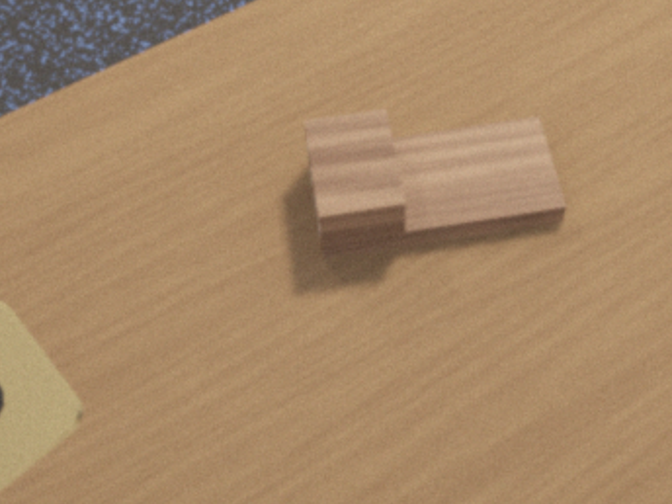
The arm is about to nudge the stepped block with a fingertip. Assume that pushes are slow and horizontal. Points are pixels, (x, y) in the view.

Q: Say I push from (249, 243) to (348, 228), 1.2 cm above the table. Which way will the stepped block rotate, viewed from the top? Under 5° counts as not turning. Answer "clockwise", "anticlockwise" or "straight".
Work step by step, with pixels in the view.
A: In the view, it goes mostly right.
The center of mass is at (404, 181). Projected to the push's height, it's at (404, 186).
The push's line passes below the center of mass.
Pushing right, below the center of mass, turns it counterclockwise.
Answer: anticlockwise
